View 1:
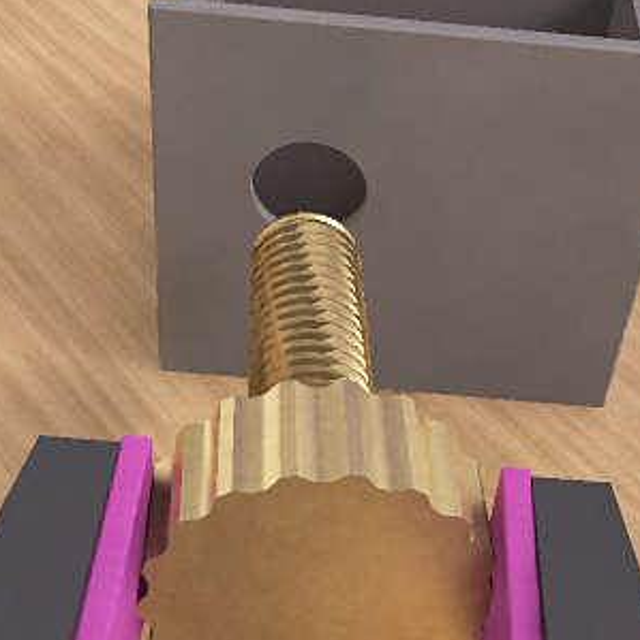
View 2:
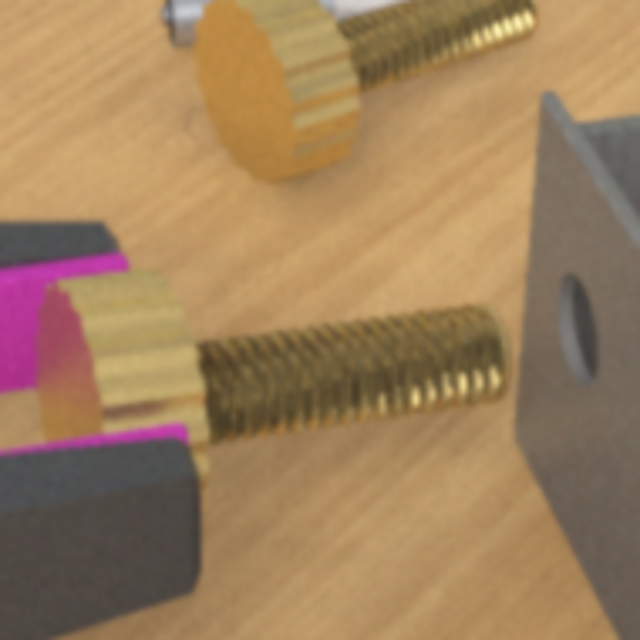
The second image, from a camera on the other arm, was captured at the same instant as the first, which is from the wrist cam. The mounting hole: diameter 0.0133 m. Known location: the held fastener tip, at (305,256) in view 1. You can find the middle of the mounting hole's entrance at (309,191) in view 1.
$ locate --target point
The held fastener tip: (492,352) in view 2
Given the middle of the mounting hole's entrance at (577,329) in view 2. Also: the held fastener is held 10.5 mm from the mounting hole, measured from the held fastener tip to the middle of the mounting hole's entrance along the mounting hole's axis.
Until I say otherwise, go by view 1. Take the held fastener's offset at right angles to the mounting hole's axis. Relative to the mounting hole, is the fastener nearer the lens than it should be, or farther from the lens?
Farther
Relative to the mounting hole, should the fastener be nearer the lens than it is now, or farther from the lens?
Nearer
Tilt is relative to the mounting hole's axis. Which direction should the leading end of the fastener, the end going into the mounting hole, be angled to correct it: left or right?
right
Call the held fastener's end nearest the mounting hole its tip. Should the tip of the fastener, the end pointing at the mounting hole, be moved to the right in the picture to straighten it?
Yes
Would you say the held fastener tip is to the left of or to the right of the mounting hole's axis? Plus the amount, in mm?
Right, 0.4 mm
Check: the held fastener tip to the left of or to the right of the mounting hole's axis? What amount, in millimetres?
Right, 0.4 mm
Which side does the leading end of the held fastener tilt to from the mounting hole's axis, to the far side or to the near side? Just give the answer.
Far side
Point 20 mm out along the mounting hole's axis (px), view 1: (295,305)
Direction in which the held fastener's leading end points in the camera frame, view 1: [-0.06, -0.62, 0.78]
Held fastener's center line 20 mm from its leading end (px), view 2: (329,375)
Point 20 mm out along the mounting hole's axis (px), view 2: (412,355)
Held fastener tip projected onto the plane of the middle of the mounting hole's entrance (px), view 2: (578,338)
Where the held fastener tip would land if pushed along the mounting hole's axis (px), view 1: (311,199)
